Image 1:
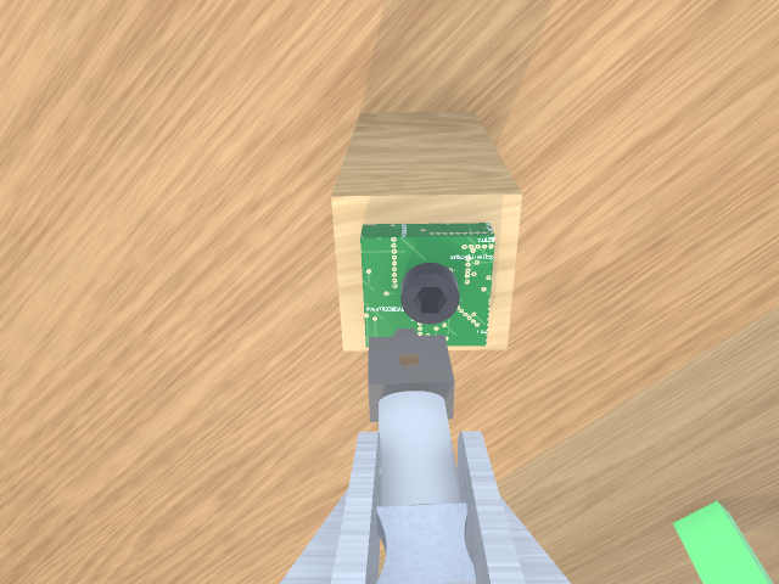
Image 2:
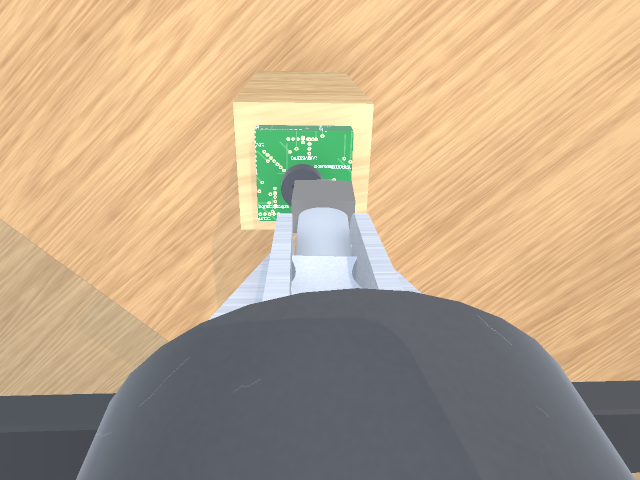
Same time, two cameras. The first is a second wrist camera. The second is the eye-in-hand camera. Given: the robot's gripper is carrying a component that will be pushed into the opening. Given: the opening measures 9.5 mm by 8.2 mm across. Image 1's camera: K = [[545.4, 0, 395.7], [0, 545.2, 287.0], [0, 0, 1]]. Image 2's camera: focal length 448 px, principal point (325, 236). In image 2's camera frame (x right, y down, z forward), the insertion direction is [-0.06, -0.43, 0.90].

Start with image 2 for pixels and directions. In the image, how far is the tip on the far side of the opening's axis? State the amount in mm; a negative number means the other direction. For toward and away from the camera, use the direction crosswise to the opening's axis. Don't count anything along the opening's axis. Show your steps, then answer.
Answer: Image 2: tip at (323, 189), opening at (302, 190)
Image 1: tip at (405, 339), opening at (430, 300)
Let g be the gap along the axis, d the offset away from image 2's camera, and s the offset to the right in image 2
s ≈ 7.3 mm
In image 2 it looks -0.2 mm out along the axis: 0.34 g + 0.94 d - 0.06 s = -0.2
In image 1 it looks 9.6 mm out along the axis: 0.5 g - 0.86 d = 9.6
Solving: g = 12.1 mm, d = -4.1 mm
Final answer: -4.1
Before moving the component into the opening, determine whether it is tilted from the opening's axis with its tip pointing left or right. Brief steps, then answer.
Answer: Tip at (323, 189)
50 mm back along its center line: (323, 258)
If it were straight, that would be at (333, 258)
The difference has a component of 9.8 px left
At about 4.07 px/mm, that's 9.8 / 4.07 = 2.4 mm
Its tail end leans asin(2.4 / 50) = 3° that way, so its tip points right
Final answer: right
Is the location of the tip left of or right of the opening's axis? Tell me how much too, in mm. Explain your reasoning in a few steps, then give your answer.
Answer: Tip at (323, 189), opening at (302, 190)
Gap along the axis ≈ 12.1 mm
Pushed straight in, it lands at (321, 178)
Its miss has a component of 19.6 px right
Scale that way ≈ 2.69 px/mm
Offset = 19.6 / 2.69 = 7.3 mm
Final answer: right, 7.3 mm
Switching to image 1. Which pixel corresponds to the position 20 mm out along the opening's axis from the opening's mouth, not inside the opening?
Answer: (434, 341)
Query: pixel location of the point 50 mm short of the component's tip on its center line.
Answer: (420, 496)
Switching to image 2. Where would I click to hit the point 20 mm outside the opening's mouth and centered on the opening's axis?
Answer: (303, 210)
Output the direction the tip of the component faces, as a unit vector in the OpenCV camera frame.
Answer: [-0.01, -0.43, 0.90]
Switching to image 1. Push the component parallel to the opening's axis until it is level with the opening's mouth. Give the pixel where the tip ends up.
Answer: (405, 315)
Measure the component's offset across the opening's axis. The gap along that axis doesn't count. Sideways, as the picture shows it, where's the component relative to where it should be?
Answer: Too far left
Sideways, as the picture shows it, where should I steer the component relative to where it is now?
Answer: Further right
